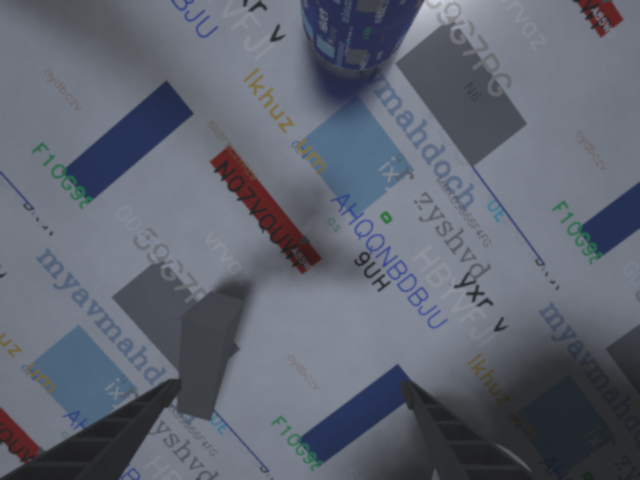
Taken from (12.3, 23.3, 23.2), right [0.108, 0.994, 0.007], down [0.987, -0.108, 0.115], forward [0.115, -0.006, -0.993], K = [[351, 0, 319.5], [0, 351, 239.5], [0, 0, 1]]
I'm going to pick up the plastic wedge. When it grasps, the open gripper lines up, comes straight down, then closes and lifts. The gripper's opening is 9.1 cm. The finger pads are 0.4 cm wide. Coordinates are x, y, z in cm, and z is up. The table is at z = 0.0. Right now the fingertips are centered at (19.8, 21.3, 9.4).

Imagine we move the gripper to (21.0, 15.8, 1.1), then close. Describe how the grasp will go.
It's held firmly, and lifts cleanly.
